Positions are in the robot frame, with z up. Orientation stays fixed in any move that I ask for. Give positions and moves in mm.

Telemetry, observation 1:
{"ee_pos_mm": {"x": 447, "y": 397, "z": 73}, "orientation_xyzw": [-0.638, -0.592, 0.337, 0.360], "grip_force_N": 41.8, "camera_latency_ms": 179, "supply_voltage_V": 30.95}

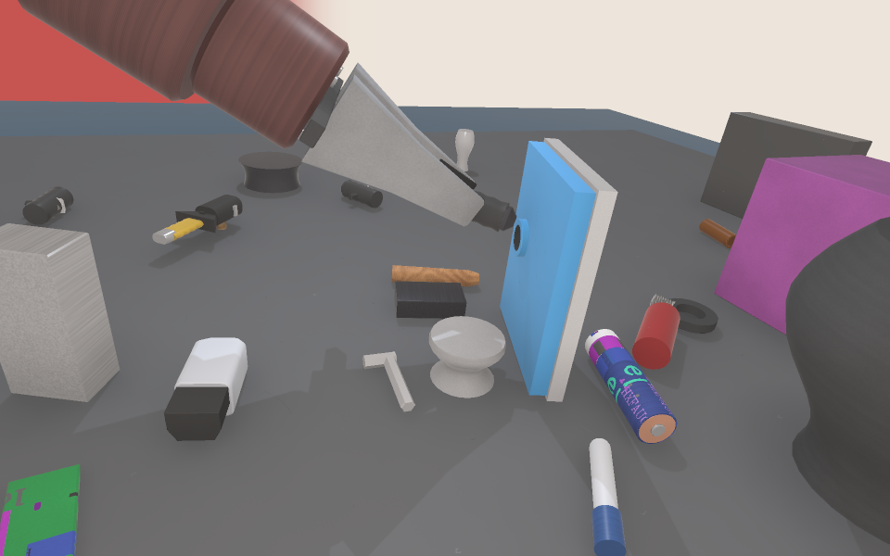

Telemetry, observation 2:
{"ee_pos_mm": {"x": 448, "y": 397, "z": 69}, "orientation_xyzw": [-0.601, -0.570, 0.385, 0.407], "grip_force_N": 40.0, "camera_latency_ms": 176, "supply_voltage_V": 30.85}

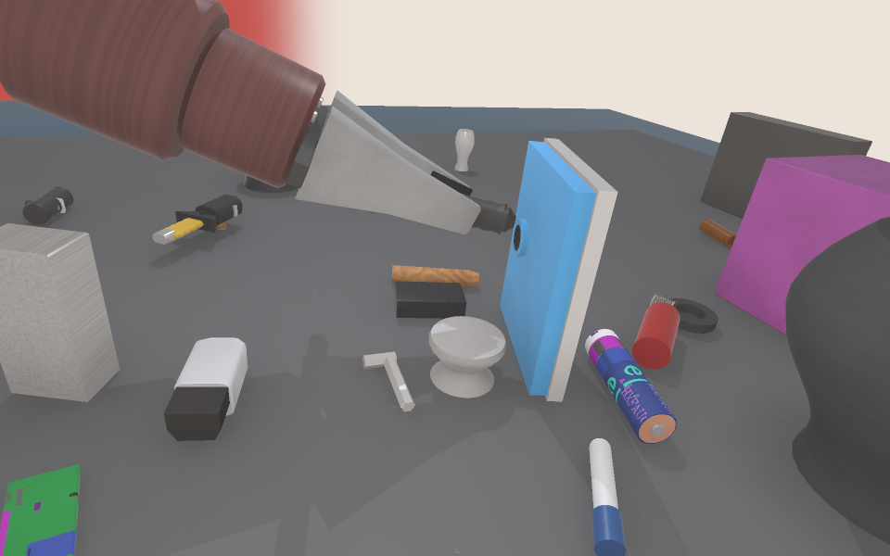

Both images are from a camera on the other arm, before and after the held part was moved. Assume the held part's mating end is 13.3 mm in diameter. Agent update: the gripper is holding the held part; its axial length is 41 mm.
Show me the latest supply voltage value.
30.85 V
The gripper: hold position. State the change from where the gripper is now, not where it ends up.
{"x": 0, "y": 0, "z": 0}
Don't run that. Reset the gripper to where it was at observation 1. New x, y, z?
{"x": 447, "y": 397, "z": 73}
